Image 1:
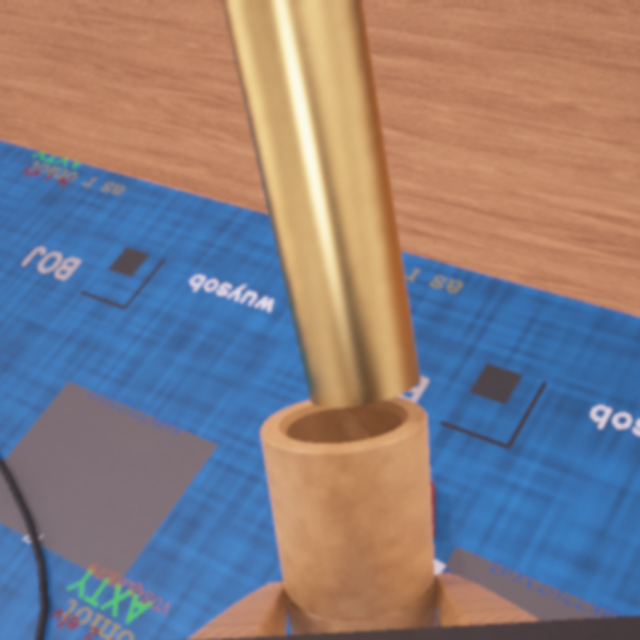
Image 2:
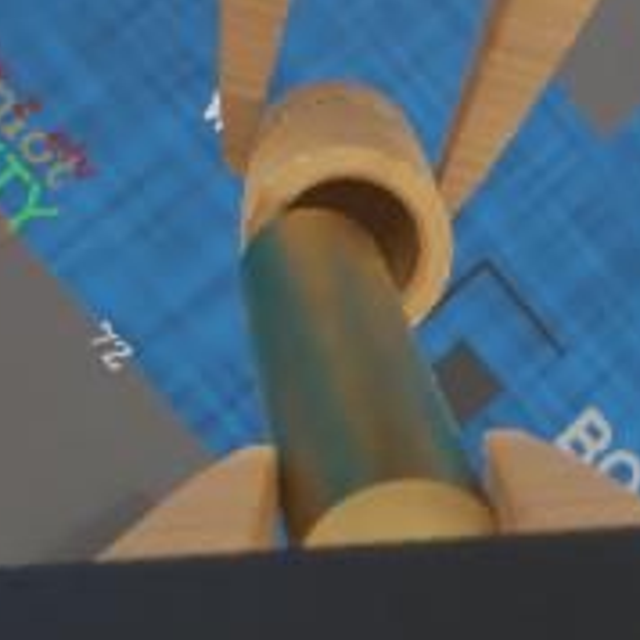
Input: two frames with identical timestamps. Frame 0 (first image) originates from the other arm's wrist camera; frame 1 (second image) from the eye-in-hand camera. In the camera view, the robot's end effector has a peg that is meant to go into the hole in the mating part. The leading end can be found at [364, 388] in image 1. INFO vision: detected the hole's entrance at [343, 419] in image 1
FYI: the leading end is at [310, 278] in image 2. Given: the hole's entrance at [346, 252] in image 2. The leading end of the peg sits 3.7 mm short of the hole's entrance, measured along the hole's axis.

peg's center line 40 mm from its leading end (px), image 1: [312, 108]
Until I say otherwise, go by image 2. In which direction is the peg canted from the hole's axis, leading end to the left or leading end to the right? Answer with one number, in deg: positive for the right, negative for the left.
-4.5
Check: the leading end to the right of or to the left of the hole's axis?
left
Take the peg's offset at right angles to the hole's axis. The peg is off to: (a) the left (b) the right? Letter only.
a
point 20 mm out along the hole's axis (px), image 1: [330, 290]
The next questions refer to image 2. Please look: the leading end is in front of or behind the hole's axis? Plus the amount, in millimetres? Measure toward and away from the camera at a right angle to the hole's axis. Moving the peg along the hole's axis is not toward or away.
behind, 2 mm
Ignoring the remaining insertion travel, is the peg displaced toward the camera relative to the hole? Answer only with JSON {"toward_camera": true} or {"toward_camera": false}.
{"toward_camera": false}
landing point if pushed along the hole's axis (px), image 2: [310, 269]
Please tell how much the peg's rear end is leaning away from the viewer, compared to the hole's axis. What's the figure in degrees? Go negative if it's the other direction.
3.9
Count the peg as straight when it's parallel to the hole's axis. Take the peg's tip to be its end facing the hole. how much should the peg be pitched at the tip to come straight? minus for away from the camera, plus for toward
-3.9°
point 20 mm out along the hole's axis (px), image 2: [354, 302]
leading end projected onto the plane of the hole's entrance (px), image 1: [366, 410]
